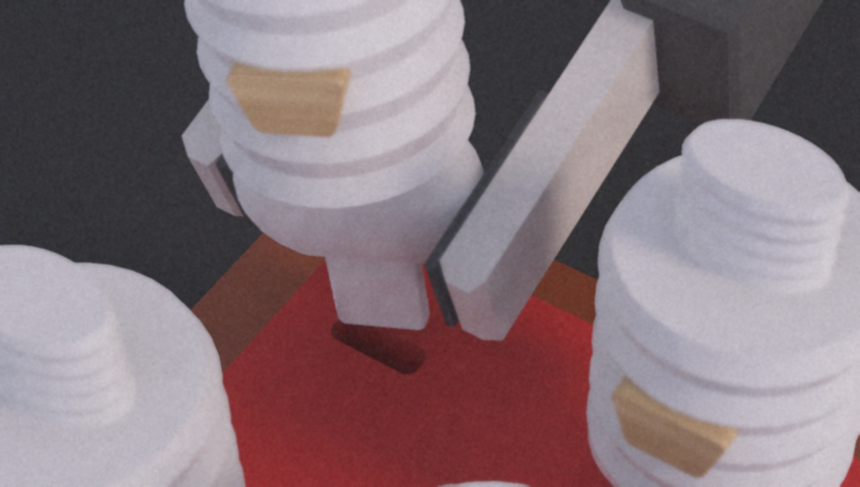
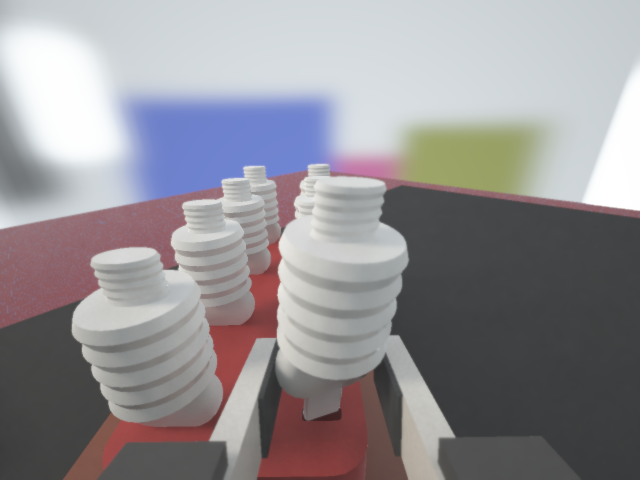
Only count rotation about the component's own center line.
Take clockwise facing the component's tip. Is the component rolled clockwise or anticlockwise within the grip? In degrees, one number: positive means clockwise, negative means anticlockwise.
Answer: 21

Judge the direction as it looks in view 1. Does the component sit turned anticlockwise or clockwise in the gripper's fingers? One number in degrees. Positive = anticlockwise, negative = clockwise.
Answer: 21
